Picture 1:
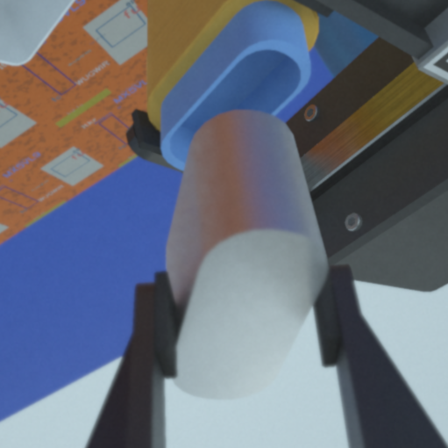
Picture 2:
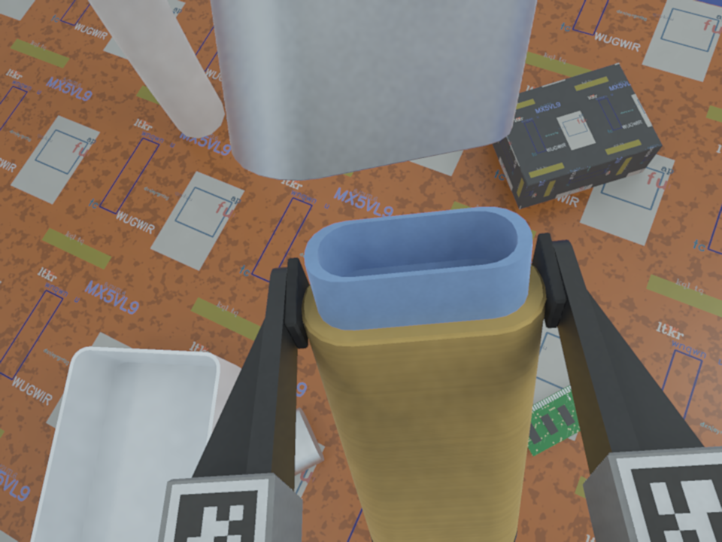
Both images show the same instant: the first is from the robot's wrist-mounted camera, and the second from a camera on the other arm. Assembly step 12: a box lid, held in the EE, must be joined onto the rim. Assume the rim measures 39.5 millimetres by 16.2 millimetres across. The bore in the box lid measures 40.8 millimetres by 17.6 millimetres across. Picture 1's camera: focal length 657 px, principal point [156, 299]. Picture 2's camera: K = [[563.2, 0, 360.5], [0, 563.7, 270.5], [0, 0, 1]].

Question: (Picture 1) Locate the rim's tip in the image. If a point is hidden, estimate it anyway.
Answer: [231, 113]
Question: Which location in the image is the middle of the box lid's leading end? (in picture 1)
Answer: [225, 204]
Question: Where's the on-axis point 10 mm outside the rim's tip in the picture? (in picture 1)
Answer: [234, 147]
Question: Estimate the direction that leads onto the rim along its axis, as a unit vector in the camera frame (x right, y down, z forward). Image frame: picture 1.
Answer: [0.00, -0.84, 0.54]
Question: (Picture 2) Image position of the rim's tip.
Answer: [415, 242]
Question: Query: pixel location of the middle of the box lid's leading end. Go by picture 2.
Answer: [377, 133]
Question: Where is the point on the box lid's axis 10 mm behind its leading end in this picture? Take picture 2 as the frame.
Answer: [379, 64]
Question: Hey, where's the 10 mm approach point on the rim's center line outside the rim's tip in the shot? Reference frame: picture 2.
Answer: [411, 196]
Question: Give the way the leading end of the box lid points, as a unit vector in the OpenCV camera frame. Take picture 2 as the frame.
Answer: [-0.02, 0.78, 0.62]
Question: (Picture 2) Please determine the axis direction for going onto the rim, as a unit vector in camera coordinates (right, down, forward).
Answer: [0.14, 0.72, 0.68]
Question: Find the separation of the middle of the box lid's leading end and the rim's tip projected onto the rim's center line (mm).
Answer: 22.2 mm
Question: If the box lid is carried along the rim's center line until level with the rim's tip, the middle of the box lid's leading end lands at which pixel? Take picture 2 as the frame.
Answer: [392, 245]
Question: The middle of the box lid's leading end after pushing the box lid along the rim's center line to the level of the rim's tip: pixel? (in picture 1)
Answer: [219, 126]
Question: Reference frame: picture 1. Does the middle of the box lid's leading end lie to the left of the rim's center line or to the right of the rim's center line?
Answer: left
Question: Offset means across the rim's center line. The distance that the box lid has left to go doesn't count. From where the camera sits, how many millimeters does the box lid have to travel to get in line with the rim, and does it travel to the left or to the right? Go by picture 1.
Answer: 2.7 mm, to the right
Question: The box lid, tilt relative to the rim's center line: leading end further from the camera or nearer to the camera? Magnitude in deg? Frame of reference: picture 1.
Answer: further, 9.9 degrees
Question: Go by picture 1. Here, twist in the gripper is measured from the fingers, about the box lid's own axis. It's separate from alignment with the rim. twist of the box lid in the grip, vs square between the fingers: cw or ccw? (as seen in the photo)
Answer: cw
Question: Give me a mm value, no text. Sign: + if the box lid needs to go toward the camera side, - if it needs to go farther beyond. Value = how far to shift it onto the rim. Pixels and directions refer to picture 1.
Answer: 3.0
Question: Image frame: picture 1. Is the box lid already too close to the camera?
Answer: No
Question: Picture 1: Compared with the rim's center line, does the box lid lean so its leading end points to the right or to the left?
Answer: left
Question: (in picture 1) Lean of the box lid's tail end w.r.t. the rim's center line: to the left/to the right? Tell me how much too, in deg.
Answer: right, 2.2 degrees
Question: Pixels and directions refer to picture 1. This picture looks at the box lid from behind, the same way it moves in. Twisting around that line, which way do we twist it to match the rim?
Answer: Clockwise.
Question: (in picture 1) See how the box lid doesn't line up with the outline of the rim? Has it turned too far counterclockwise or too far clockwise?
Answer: counterclockwise
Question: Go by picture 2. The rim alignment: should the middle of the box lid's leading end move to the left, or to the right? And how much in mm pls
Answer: right, 4.1 mm
